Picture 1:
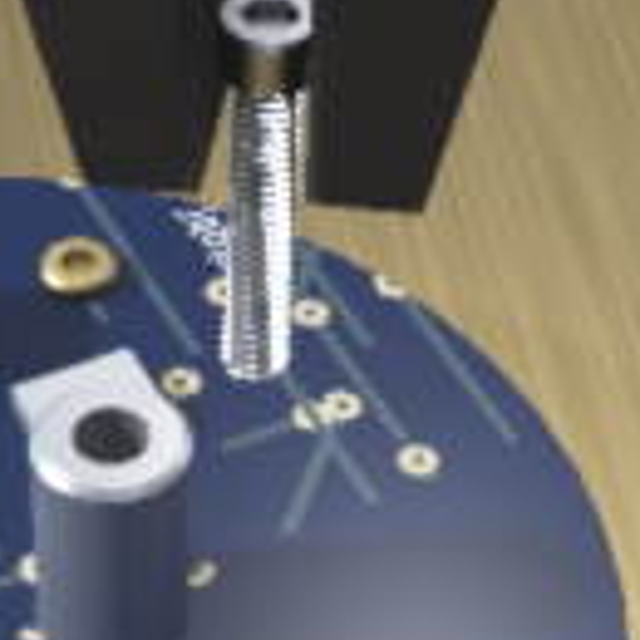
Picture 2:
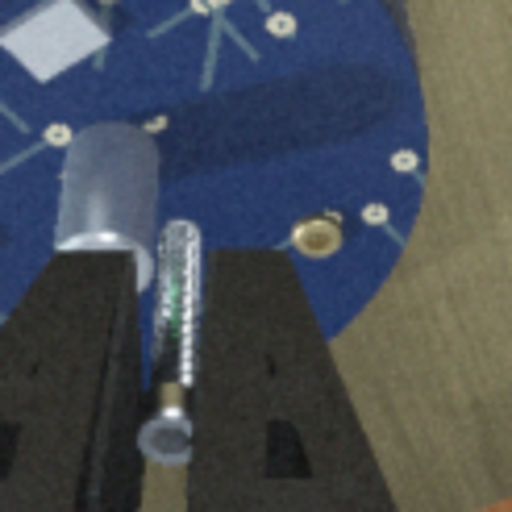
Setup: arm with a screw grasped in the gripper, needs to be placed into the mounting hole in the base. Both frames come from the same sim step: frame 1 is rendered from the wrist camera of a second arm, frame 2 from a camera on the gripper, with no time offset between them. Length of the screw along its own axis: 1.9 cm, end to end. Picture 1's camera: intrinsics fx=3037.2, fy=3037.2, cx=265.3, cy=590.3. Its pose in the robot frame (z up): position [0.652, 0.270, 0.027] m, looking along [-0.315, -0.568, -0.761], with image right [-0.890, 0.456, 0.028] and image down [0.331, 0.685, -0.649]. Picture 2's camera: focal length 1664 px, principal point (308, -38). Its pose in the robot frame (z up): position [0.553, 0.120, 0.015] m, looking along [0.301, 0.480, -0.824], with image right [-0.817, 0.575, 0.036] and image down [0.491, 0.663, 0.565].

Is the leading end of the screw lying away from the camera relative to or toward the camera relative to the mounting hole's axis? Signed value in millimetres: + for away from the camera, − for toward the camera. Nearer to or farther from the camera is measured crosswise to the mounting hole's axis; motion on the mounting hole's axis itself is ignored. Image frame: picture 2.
-5
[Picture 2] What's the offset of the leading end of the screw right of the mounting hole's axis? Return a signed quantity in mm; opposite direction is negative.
5
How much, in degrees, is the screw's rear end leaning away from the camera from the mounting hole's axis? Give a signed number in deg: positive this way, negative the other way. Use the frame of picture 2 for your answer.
-3
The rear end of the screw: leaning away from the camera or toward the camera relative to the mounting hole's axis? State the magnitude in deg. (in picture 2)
Toward, 3°
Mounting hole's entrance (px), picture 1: (110, 435)
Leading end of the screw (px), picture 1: (255, 362)
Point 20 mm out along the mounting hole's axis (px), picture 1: (105, 92)
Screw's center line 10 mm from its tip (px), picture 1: (263, 189)
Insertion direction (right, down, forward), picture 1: [-0.03, 0.65, 0.76]
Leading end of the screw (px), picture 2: (180, 234)
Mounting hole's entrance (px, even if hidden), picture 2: (102, 272)
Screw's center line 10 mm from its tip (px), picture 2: (175, 334)
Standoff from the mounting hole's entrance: 1 mm
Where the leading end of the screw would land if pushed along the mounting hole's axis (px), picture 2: (180, 223)
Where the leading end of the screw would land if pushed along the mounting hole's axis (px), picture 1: (254, 378)
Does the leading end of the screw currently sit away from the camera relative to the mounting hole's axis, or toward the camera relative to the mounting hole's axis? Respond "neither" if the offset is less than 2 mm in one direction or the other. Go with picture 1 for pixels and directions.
Away
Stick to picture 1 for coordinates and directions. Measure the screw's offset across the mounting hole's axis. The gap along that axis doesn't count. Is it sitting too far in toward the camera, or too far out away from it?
Too far out away from it
